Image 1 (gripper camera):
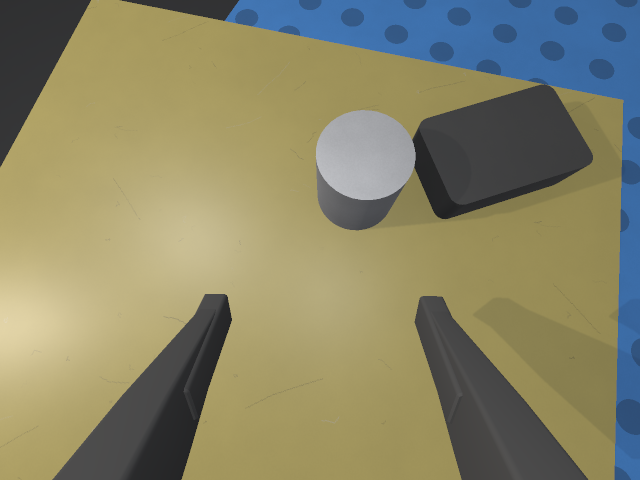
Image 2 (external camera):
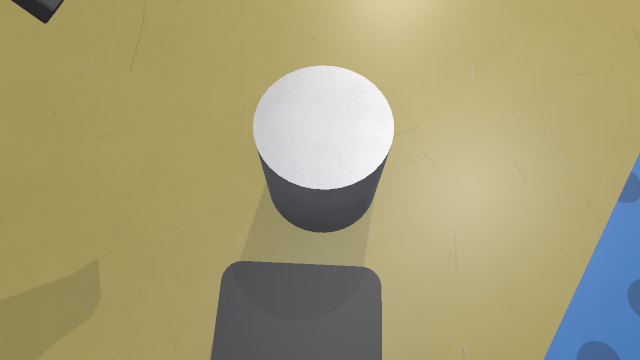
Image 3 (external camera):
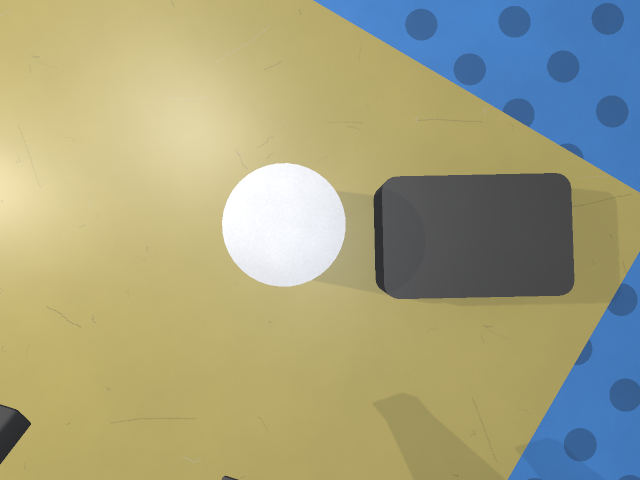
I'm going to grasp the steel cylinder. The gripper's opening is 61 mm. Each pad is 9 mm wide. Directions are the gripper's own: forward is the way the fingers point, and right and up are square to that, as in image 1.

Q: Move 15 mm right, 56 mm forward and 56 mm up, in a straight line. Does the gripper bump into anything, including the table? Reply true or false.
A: false

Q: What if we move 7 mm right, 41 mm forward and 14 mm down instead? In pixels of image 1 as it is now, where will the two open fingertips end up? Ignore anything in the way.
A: (271, 269) and (404, 270)

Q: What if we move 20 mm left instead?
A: (171, 306) and (356, 308)

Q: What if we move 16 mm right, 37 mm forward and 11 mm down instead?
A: (291, 268) and (429, 270)

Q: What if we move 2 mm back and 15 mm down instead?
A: (234, 342) and (411, 345)

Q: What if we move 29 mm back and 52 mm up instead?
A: (140, 192) and (510, 195)

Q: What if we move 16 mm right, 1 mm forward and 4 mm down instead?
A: (279, 314) and (461, 316)

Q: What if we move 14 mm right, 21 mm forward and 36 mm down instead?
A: (286, 335) and (424, 337)

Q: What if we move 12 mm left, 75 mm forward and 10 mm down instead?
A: (246, 225) and (358, 226)
